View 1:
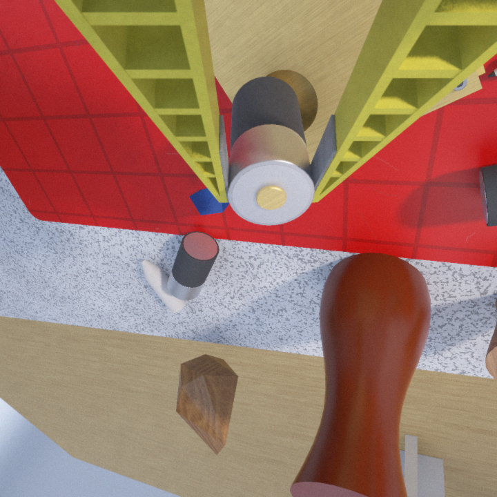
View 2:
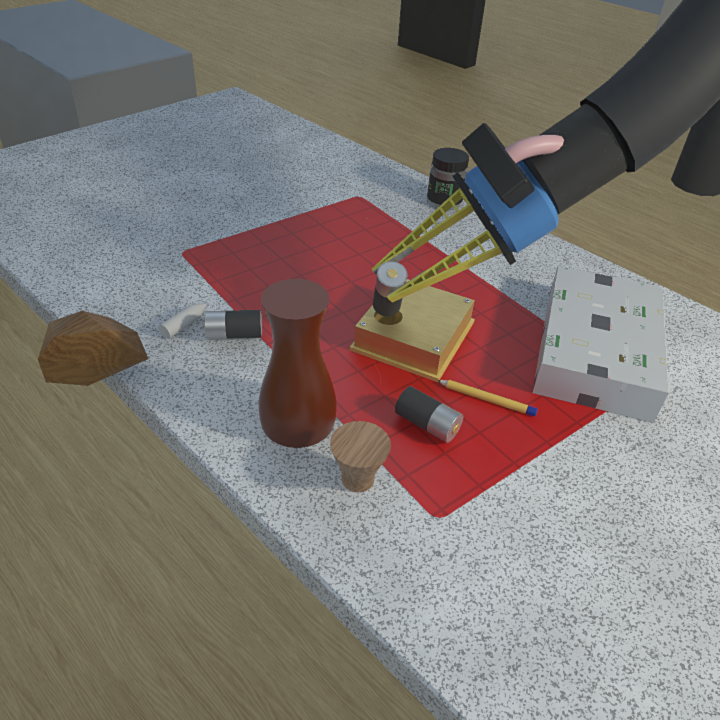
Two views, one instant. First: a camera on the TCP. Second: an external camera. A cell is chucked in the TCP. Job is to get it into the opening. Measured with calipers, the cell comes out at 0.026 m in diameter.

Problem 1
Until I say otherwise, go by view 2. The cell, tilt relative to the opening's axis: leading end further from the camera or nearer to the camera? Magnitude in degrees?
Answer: further, 22°

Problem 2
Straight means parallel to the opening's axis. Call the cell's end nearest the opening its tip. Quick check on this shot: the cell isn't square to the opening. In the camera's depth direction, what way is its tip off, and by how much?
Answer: Away from the camera, 22°

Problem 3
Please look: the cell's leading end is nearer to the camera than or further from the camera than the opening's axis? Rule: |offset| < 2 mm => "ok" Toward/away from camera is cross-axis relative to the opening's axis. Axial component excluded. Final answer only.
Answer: further

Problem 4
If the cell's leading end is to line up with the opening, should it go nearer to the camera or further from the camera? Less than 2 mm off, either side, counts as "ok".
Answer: nearer

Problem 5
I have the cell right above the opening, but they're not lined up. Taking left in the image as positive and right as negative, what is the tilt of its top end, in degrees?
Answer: -3°

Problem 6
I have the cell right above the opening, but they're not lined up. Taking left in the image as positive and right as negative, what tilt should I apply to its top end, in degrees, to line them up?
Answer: 3°
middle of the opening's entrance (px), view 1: [285, 105]
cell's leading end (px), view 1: [265, 109]
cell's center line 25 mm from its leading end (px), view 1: [267, 147]
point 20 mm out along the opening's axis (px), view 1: [270, 123]
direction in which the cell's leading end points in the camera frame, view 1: [-0.01, -0.77, 0.64]
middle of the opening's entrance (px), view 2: [388, 315]
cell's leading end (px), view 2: [386, 304]
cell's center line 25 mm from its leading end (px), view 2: [389, 289]
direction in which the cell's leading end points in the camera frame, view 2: [-0.06, 0.45, 0.89]
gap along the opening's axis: 9 mm
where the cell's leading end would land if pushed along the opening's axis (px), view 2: [385, 312]
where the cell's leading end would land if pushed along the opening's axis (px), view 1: [271, 101]
